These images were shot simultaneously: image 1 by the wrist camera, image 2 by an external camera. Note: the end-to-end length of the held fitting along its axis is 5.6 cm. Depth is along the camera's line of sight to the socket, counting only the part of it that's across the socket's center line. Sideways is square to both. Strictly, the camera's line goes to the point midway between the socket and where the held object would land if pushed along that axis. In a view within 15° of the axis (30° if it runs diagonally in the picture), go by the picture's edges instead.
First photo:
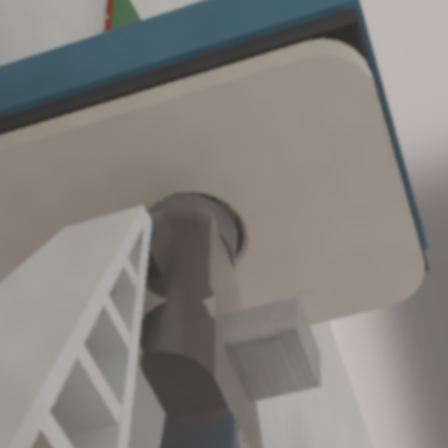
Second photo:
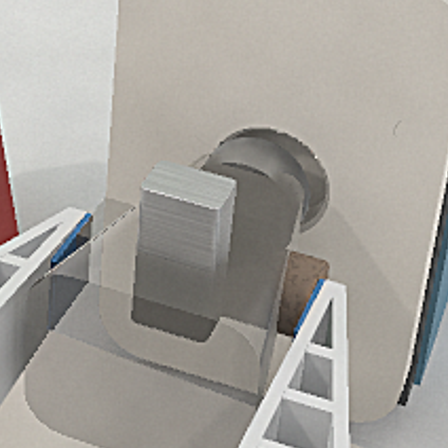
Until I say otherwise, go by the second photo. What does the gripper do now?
Shift the held fitting 2 mm right and 1 mm closer to the camera. Then push it straight in.
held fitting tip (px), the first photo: (189, 233)
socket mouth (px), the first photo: (194, 238)
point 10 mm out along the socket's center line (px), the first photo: (188, 267)
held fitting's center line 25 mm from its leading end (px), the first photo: (172, 313)
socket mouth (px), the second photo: (269, 182)
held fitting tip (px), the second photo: (258, 183)
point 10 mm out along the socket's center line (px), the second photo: (251, 212)
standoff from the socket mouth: 1 mm
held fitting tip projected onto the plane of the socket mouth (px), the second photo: (259, 181)
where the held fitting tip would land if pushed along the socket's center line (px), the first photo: (189, 231)
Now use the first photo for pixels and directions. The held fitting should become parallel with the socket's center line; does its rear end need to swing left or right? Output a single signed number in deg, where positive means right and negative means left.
1
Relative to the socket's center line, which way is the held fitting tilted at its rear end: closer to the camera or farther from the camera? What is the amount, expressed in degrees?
0°
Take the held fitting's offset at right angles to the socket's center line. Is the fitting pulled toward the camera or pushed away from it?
pulled
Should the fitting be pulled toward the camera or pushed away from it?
pushed
